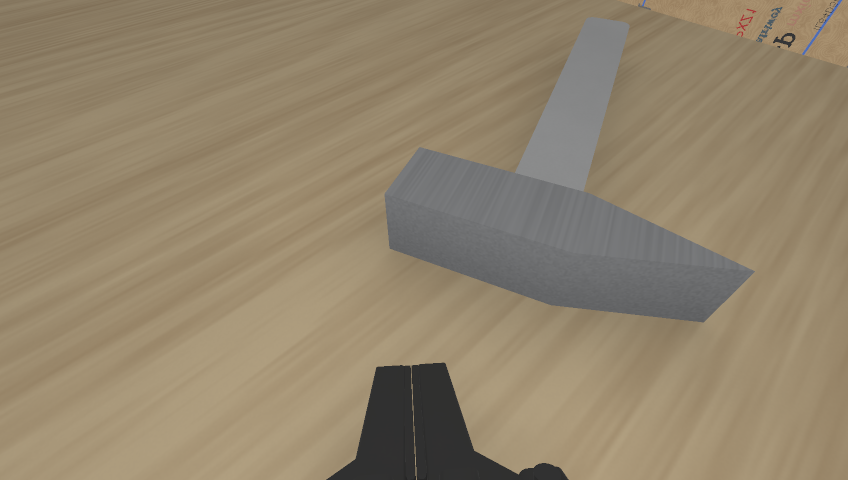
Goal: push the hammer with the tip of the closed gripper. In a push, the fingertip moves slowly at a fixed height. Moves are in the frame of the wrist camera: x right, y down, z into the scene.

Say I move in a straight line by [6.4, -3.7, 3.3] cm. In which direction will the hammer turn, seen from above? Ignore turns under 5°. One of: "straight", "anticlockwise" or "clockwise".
anticlockwise

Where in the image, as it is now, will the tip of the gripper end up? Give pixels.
[594, 246]

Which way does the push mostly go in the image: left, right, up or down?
right

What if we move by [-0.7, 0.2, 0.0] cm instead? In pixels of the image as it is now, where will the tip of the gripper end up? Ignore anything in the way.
[387, 389]
